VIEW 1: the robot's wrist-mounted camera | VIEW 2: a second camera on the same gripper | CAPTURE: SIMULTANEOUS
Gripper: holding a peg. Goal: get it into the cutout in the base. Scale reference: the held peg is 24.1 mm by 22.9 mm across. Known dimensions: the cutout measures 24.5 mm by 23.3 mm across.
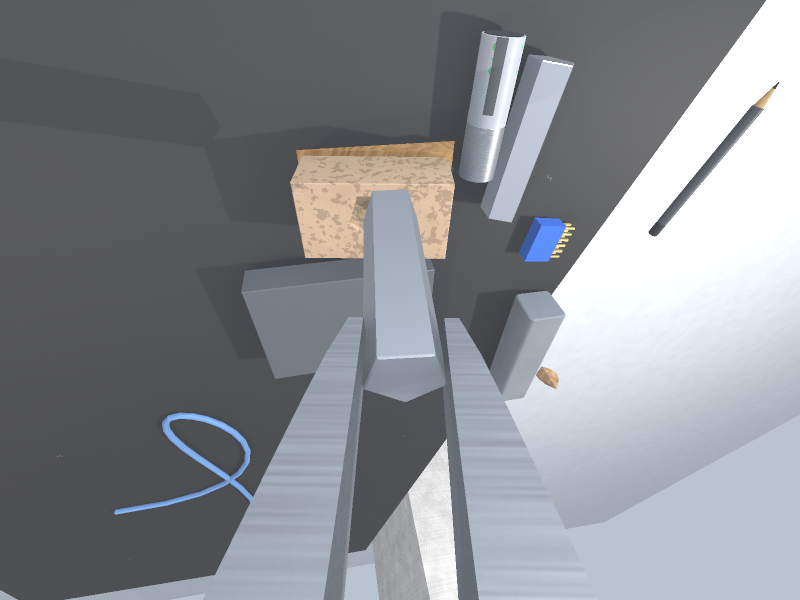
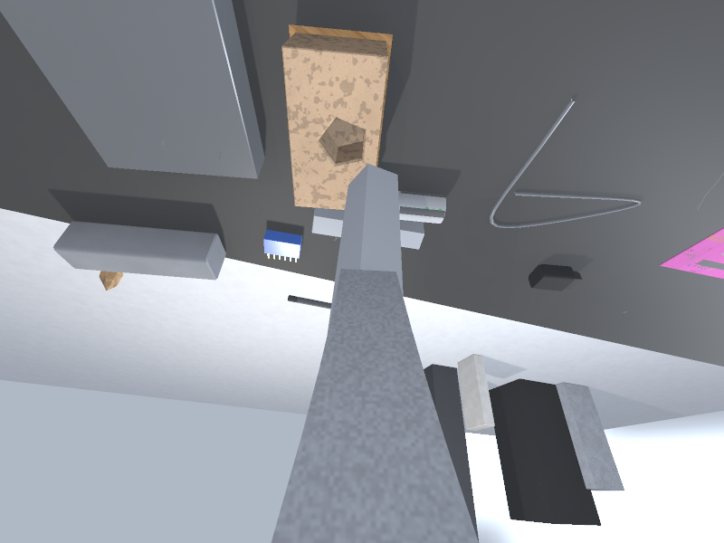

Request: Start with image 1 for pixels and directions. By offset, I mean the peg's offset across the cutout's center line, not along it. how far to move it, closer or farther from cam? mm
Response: farther, 17.7 mm

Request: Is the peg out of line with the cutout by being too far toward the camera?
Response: Yes

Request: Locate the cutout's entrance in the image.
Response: (372,216)

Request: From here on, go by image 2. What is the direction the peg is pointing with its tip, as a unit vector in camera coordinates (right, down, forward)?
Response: [0.05, -0.73, 0.68]

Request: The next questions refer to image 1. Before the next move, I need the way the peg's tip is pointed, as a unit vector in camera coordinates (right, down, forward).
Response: [-0.07, -0.70, 0.71]

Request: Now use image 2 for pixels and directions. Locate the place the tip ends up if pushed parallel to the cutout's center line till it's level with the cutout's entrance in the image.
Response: (374,163)

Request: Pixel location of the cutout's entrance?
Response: (343,143)

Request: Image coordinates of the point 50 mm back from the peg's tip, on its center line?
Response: (371,260)

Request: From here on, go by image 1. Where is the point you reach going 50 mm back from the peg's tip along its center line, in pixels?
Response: (397,287)

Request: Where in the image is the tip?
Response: (390,210)

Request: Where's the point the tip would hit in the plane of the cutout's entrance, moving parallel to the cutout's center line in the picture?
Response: (390,185)

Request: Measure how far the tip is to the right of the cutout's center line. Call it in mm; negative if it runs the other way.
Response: 8.4

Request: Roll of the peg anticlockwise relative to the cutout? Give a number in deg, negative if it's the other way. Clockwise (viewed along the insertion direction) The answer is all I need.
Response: 1

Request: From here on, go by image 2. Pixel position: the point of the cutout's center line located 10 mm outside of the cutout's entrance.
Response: (341,151)

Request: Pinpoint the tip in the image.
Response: (374,186)

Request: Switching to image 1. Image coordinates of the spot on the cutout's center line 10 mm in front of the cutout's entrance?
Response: (371,226)

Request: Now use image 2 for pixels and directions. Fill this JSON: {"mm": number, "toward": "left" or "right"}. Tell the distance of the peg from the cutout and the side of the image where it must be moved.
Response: {"mm": 17.2, "toward": "left"}

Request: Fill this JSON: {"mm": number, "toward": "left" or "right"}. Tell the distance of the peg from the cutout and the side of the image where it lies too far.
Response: {"mm": 17.2, "toward": "right"}
